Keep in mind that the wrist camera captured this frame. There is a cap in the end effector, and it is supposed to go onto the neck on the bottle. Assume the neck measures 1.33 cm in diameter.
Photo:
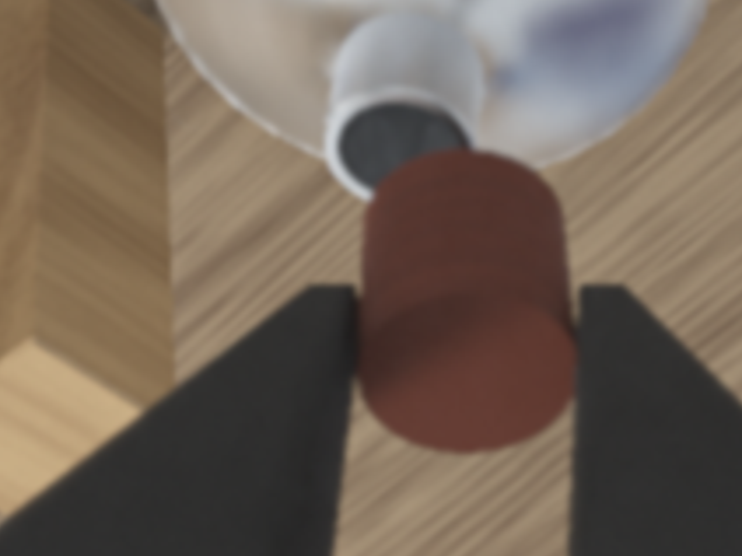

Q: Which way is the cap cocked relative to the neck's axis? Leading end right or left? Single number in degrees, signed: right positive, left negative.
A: -4.9
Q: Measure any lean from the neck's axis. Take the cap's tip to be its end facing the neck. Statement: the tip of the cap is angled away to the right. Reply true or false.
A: false
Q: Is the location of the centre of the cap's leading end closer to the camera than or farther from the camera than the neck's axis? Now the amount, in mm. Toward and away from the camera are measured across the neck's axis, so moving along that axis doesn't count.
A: Farther, 3.7 mm
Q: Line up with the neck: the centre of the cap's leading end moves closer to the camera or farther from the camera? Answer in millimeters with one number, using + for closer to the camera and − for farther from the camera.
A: 3.7
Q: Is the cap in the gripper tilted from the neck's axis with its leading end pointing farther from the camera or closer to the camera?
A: Farther
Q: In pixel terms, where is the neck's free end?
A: [399, 151]
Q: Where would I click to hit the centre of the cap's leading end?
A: [464, 227]
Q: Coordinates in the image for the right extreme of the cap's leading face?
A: [563, 235]
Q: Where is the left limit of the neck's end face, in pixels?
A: [322, 141]
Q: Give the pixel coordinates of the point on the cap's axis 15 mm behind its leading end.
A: [468, 344]
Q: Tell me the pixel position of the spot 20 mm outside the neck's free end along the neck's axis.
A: [374, 309]
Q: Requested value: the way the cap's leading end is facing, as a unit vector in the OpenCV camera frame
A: [-0.09, -0.65, 0.76]
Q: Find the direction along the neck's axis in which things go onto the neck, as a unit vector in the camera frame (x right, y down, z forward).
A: [0.00, -0.67, 0.74]
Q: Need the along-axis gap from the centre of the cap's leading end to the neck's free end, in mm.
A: 4.7 mm
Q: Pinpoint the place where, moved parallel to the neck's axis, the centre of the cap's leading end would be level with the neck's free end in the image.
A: [467, 192]
